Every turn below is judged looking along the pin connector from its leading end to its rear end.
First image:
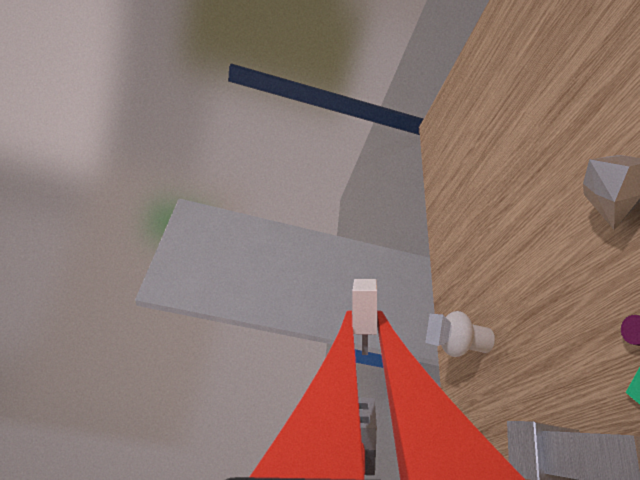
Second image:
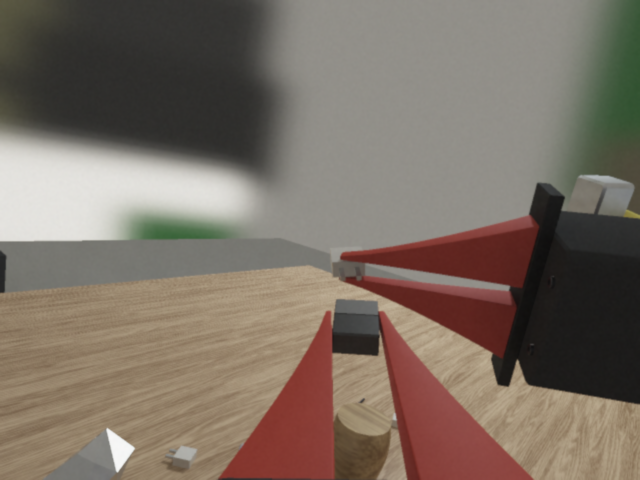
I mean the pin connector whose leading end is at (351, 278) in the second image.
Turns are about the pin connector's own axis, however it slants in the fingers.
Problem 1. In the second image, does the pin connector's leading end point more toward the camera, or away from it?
Toward

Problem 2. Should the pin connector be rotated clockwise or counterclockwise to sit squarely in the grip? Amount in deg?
Clockwise, 5 deg
